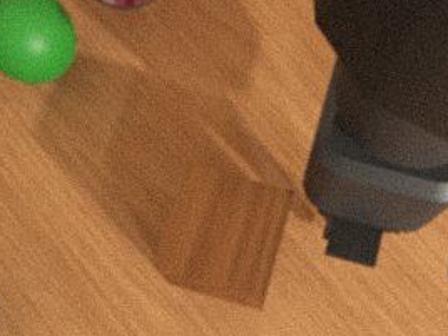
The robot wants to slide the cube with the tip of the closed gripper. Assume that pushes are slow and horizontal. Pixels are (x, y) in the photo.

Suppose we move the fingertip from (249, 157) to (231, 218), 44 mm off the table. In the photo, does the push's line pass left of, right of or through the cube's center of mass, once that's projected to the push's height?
Through it

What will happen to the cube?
It slides along with almost no turn.
